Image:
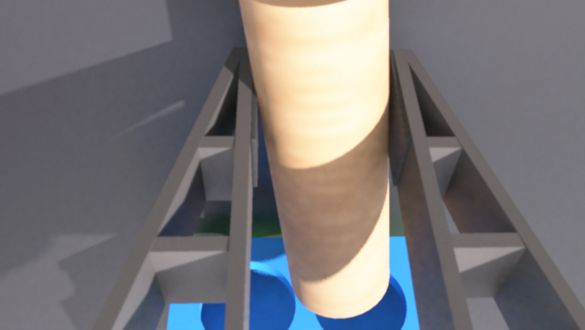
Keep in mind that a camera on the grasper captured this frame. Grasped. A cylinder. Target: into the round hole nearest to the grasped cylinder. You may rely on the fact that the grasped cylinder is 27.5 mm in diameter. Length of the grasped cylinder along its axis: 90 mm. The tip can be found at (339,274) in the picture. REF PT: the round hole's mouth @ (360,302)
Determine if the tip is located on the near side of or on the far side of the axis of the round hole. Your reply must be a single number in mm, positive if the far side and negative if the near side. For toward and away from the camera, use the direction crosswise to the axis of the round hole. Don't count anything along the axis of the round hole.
0.2
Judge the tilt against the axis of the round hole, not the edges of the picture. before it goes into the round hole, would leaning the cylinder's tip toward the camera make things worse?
yes
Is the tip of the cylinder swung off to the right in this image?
Yes.
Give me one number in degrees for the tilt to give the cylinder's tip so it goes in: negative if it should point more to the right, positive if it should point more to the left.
+11°
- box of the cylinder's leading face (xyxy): [291, 236, 388, 318]
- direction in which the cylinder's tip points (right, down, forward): [0.08, 0.76, 0.65]
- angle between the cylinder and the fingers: 99 degrees
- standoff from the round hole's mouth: 12.5 mm
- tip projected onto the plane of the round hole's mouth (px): (335,295)
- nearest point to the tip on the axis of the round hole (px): (365,282)
